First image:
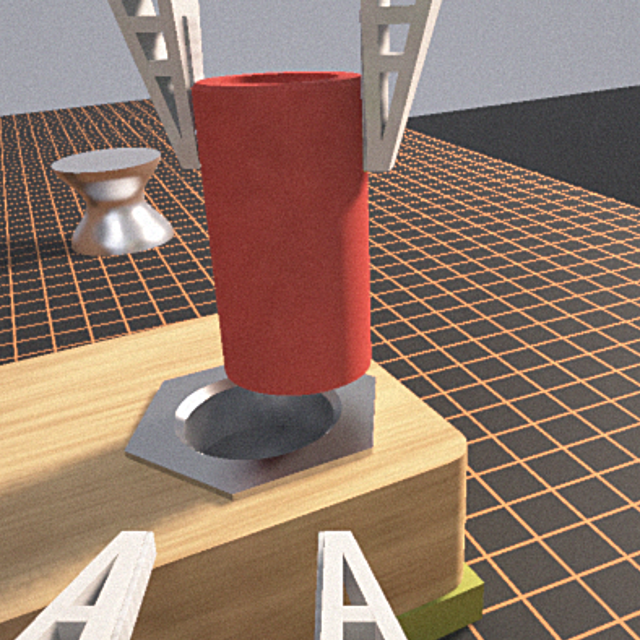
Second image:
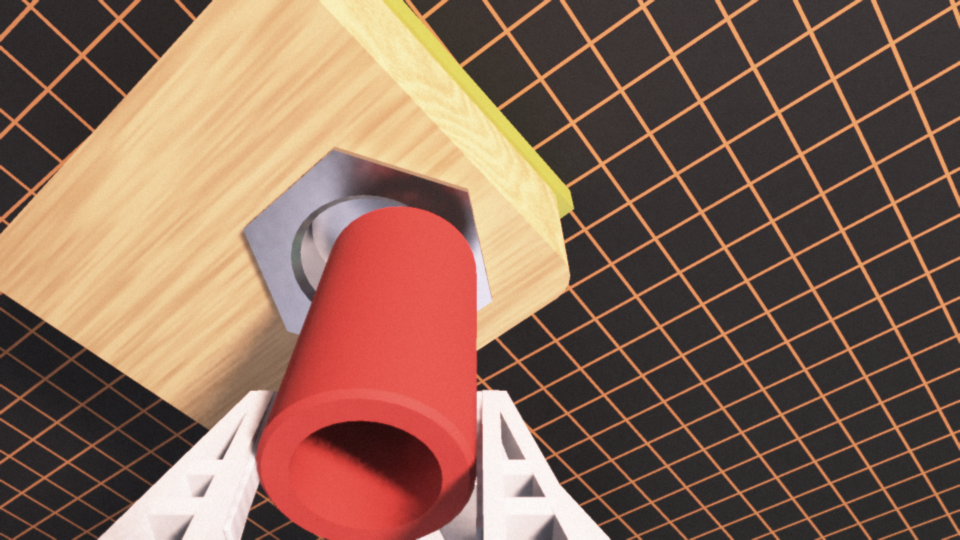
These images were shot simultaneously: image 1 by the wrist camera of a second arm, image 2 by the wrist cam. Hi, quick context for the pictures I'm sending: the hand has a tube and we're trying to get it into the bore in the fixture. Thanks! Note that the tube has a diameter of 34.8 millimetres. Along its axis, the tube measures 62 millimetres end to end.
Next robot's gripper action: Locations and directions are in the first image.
Tilt the tube's back end 2.5° toward the camera, pivoting on its tip. Shift the tube 10.8 mm left and 1.6 mm toward the camera. Then slide it straight in.

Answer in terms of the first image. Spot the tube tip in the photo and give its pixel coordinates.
(298, 361)

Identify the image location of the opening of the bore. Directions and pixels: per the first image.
(258, 411)

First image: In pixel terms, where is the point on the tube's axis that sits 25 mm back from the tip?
(291, 259)

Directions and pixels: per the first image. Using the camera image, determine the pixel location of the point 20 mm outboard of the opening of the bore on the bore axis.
(248, 336)

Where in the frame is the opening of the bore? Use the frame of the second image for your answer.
(371, 266)

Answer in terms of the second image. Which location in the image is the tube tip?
(402, 273)

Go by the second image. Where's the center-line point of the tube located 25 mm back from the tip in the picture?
(391, 336)

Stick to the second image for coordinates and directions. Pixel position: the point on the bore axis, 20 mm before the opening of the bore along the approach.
(359, 314)

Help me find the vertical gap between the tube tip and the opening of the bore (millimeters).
11.3 mm

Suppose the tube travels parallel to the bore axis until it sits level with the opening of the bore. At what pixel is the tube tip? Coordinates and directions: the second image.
(407, 248)

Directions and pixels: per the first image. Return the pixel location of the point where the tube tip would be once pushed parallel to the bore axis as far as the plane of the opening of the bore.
(302, 402)

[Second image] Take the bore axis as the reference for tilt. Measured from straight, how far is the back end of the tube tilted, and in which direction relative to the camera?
3.0°, toward the camera

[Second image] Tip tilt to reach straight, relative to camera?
3.0° toward the camera.
